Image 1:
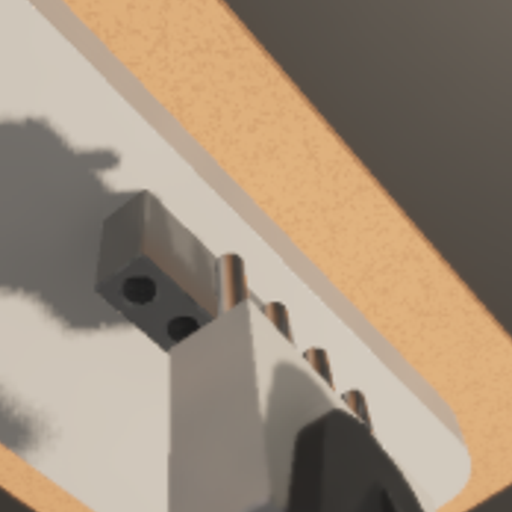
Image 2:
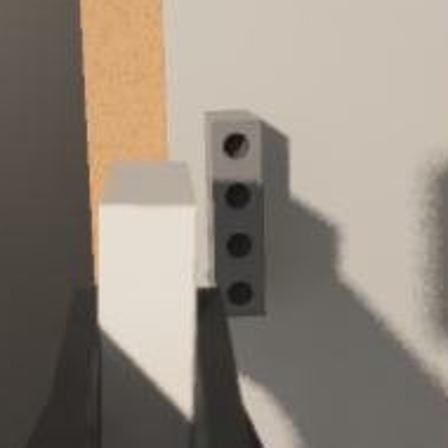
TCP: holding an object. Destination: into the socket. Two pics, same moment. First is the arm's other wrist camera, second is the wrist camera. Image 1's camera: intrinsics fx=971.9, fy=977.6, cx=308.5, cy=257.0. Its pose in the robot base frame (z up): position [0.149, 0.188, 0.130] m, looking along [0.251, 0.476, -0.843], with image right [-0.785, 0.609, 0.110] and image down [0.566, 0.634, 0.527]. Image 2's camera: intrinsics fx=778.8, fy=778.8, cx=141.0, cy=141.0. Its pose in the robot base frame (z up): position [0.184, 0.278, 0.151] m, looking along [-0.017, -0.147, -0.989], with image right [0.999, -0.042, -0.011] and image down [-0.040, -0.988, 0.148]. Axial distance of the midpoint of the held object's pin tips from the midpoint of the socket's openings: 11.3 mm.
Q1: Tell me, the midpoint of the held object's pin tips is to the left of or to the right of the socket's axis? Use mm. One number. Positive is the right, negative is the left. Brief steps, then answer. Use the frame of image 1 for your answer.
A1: Leading end at (294, 336), socket at (204, 351)
Gap along the axis ≈ 11.3 mm
Pushed straight in, it lands at (285, 281)
Its miss has a component of 86.7 px to the right
Scale that way ≈ 8.04 px/mm
Offset = 86.7 / 8.04 = 10.8 mm
=> 10.8
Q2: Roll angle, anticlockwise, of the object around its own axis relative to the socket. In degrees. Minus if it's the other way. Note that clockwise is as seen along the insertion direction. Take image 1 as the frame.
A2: -3
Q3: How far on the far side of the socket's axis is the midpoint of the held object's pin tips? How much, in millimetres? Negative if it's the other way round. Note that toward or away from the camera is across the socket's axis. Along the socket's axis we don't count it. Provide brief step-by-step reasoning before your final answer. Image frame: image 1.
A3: Image 1: leading end at (294, 336), socket at (204, 351)
Image 2: leading end at (149, 254), socket at (239, 221)
Let g be the gap along the axis, d the offset away from image 1's camera, and s the offset to the right in image 1
s ≈ 10.8 mm
In image 1 it looks -1.3 mm out along the axis: 0.61 g + 0.79 d - 0.06 s = -1.3
In image 2 it looks -0.9 mm out along the axis: 0.27 g - 0.51 d - 0.81 s = -0.9
Solving: g = 11.2 mm, d = -9.5 mm
=> -9.5
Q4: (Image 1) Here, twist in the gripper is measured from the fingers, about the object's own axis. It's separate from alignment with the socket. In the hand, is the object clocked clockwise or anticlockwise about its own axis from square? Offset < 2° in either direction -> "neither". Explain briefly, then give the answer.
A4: Across its leading end, its midline runs from (282, 343) to (306, 328)
Square in the fingers, that would run from (282, 343) to (306, 328)
So it's rolled about 0°
=> neither
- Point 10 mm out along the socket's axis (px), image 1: (206, 402)
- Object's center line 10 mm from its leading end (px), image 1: (304, 393)
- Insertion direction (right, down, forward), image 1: [-0.11, -0.53, 0.84]
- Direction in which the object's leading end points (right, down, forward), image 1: [-0.12, -0.52, 0.84]
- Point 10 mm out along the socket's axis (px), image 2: (246, 239)
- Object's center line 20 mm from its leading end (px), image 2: (148, 303)
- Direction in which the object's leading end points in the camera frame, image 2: [0.02, -0.15, 0.99]
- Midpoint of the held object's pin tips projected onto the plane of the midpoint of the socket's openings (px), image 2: (149, 233)
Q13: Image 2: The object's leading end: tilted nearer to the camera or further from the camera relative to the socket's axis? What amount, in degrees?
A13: 0°
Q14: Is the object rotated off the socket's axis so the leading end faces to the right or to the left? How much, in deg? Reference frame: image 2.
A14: 0°
